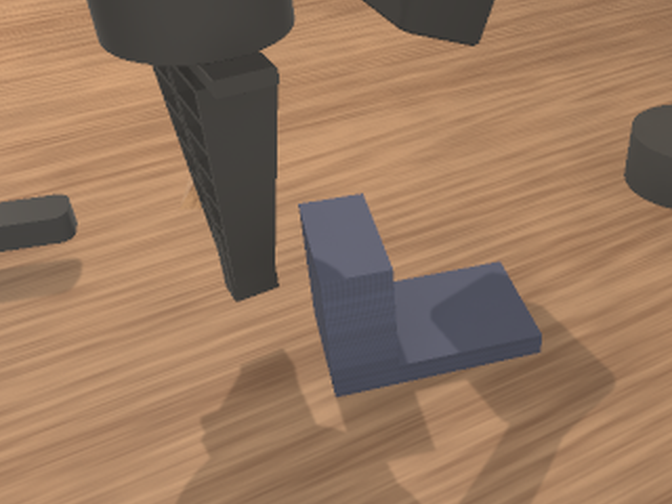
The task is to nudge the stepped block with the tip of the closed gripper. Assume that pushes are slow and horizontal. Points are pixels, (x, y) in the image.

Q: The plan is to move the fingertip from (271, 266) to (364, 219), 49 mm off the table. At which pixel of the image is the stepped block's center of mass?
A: (380, 301)

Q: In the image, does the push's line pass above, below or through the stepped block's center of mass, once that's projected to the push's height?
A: Above it

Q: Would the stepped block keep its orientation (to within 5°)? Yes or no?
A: No
